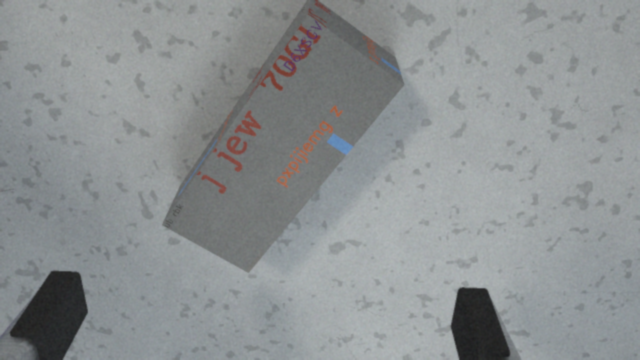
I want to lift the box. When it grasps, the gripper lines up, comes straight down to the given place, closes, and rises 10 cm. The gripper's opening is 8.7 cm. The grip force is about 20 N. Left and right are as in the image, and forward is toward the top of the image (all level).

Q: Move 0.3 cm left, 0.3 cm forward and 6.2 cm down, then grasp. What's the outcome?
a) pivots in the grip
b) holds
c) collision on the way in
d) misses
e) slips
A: b

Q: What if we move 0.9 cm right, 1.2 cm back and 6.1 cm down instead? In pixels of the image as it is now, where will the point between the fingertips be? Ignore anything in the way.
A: [314, 208]

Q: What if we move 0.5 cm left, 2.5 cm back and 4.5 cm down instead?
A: [271, 265]

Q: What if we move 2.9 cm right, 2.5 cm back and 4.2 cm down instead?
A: [376, 273]

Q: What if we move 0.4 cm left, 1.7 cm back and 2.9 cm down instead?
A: [266, 278]
